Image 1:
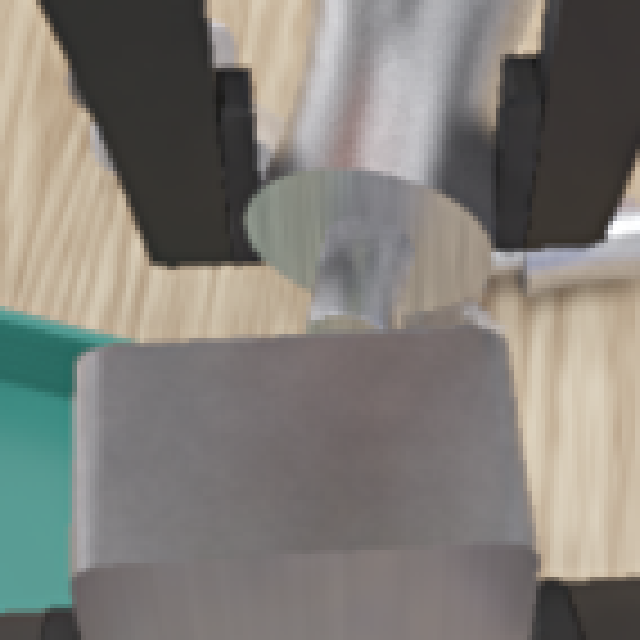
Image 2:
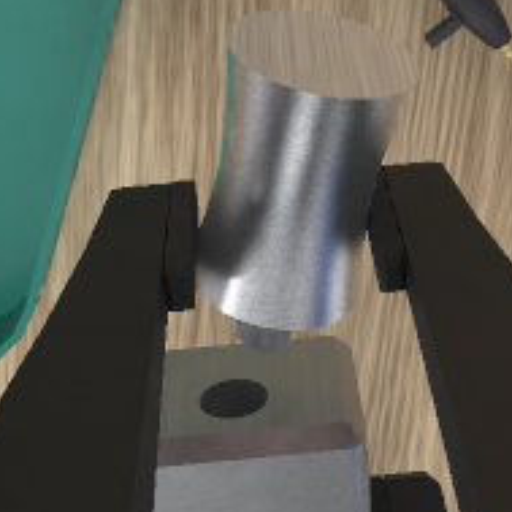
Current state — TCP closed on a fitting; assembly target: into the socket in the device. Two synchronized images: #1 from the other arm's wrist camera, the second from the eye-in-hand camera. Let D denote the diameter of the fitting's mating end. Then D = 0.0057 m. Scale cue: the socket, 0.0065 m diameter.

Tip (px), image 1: [349, 339]
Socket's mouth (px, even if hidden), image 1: [300, 392]
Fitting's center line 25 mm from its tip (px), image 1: [416, 20]
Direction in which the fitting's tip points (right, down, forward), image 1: [-0.17, 0.89, -0.42]
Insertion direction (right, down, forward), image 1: [0.07, 0.82, -0.57]
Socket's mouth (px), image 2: [233, 398]
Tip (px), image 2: [262, 332]
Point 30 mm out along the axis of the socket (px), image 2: [201, 91]
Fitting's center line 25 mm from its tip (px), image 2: [313, 97]
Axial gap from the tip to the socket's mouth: 5.6 mm
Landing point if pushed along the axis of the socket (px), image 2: [267, 383]
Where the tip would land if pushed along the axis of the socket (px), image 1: [354, 410]
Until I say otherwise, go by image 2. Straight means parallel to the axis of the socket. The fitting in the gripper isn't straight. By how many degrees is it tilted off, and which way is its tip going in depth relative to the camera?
11°, tip away from the camera
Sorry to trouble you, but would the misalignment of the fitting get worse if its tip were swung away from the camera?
Yes
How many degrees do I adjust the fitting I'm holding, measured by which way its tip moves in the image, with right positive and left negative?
13°
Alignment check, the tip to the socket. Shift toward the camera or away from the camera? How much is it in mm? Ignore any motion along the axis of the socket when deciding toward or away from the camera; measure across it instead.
Toward, 1.8 mm
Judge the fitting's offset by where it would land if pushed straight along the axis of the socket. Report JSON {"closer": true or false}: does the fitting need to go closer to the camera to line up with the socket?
{"closer": true}
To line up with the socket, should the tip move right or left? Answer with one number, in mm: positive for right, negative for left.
-3.3
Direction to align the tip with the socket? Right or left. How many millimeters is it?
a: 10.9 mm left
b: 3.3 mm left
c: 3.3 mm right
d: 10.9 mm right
b
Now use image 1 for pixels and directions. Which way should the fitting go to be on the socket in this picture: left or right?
left
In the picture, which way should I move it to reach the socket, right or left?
left
